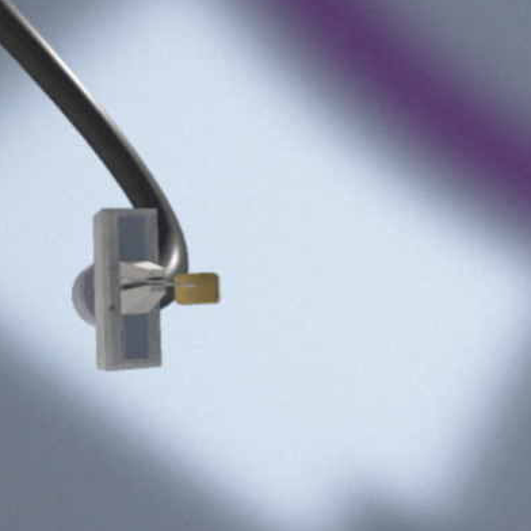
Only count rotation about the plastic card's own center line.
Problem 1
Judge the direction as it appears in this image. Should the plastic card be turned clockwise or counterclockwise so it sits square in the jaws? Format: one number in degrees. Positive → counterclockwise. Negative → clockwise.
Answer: 10
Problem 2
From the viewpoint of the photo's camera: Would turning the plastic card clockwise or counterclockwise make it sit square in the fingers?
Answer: counterclockwise
